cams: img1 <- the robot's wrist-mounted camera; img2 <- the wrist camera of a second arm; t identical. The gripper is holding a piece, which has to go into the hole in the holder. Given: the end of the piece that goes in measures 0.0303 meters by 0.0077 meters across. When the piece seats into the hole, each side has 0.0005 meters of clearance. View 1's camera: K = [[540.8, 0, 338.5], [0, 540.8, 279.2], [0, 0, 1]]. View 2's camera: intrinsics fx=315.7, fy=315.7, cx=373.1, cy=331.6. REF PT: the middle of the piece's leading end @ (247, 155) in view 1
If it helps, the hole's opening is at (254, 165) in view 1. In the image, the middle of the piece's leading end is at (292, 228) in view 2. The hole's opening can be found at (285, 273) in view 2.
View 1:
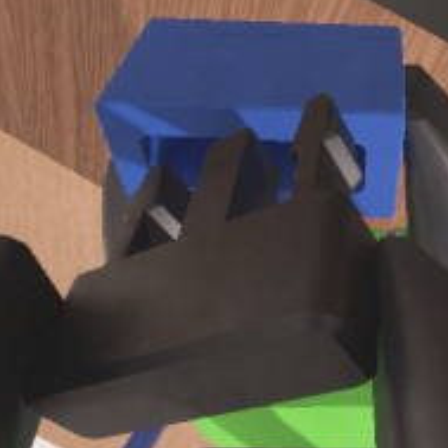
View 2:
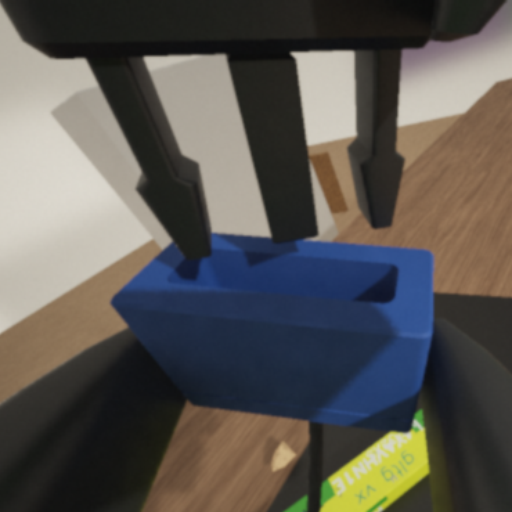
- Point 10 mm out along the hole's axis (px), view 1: (242, 213)
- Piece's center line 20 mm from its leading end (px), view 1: (217, 270)
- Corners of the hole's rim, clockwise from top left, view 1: (137, 134), (366, 144), (364, 194), (153, 185)
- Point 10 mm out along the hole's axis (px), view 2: (268, 202)
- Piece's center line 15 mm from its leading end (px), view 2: (266, 96)
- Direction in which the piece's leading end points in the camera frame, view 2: [-0.01, 0.68, 0.73]
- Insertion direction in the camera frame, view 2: [-0.01, 0.68, 0.73]
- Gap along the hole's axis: 4 mm
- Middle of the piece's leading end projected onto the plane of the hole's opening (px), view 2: (297, 254)
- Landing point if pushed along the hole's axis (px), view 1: (253, 137)
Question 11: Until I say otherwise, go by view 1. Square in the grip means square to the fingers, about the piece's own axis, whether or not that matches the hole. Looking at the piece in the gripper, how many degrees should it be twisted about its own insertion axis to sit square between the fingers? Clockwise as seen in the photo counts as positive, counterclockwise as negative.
27°
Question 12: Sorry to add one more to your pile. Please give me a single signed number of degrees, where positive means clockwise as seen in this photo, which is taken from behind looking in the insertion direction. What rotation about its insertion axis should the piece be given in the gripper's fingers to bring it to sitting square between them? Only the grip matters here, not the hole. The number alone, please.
27
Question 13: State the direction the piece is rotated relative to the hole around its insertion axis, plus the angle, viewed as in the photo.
counterclockwise, 27°
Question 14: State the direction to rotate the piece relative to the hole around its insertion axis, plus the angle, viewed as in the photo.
clockwise, 27°
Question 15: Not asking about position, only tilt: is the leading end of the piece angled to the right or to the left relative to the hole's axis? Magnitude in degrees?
0°
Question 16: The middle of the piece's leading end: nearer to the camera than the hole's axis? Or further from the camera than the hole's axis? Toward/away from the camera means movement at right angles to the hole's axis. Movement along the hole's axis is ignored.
Nearer
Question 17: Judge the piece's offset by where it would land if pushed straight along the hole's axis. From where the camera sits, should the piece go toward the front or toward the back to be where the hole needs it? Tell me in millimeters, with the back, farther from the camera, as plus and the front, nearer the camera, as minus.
+5 mm
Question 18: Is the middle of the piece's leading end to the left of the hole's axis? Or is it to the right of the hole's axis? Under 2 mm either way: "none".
none
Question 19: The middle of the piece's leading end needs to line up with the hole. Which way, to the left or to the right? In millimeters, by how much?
1 mm right
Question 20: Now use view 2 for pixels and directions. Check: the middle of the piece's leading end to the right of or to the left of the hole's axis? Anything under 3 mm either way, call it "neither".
neither
